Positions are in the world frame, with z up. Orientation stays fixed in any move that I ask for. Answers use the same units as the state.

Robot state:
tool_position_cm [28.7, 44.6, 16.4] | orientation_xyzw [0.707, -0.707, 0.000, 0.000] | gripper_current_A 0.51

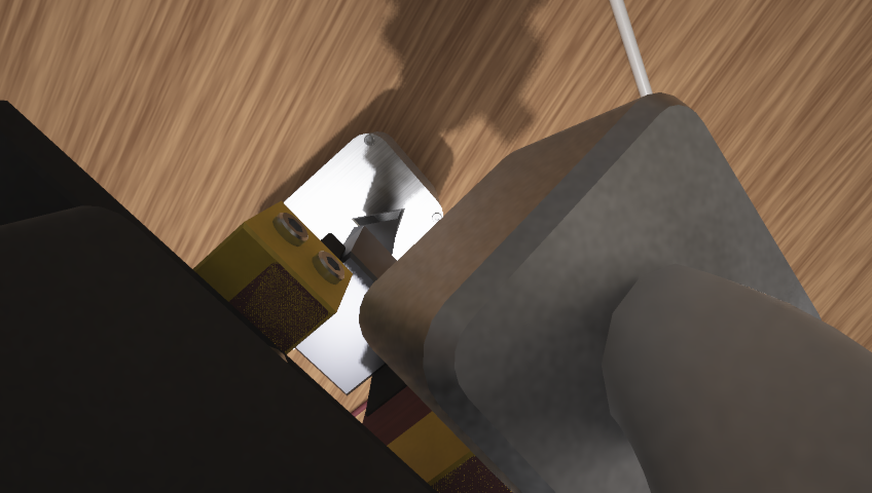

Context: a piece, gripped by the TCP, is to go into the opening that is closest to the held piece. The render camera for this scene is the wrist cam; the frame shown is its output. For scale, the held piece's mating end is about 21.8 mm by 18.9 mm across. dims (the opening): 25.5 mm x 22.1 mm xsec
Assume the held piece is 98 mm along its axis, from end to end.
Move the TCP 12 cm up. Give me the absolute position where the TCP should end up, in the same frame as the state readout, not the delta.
[28.7, 44.6, 28.4]
